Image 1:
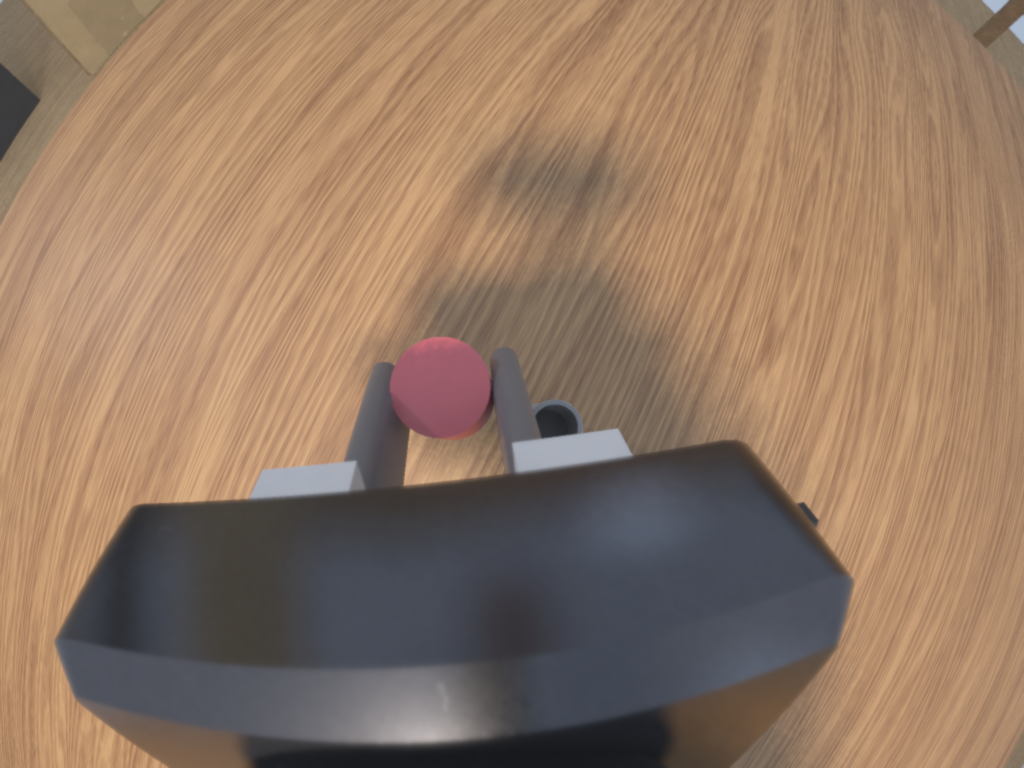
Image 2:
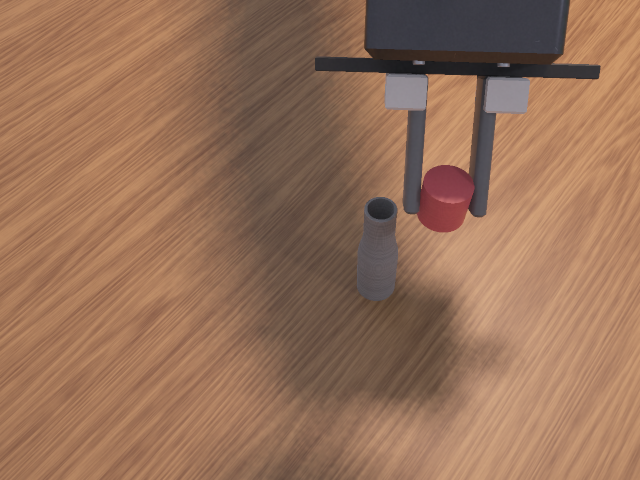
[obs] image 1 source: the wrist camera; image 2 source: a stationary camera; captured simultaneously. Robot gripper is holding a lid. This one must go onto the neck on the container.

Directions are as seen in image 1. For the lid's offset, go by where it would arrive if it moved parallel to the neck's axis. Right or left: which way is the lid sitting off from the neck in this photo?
left
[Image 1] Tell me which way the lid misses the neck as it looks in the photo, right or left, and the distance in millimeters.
Left, 29.0 millimeters
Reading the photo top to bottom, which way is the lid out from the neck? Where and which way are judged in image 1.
Toward the top
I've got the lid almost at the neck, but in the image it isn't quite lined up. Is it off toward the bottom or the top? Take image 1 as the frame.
top
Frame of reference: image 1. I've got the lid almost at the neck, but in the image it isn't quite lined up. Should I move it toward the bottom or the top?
bottom
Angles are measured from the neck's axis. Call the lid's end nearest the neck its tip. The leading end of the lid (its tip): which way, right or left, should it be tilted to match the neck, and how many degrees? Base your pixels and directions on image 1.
Left, 3°
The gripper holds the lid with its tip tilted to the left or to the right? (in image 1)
The tip is tilted to the right.
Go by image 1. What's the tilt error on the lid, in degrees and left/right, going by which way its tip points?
3° right
